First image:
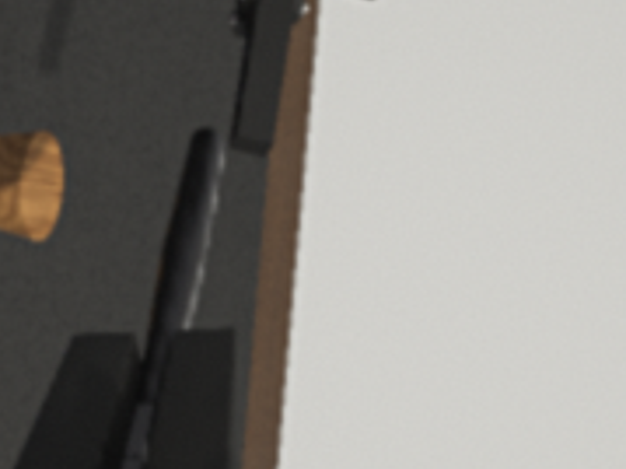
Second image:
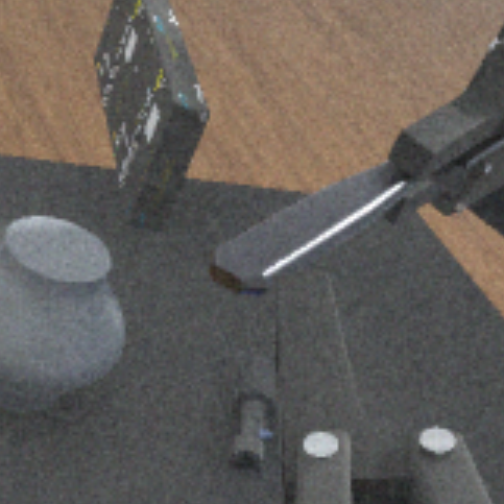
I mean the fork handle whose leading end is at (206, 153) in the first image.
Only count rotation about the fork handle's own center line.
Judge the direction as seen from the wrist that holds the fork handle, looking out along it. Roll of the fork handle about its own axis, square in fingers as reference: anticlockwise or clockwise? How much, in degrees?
Clockwise, 15 degrees

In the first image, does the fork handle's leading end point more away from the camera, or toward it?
Away

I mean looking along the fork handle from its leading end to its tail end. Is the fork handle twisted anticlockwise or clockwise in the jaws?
Anticlockwise

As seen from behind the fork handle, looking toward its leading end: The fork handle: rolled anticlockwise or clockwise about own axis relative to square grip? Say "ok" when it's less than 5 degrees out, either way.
Clockwise
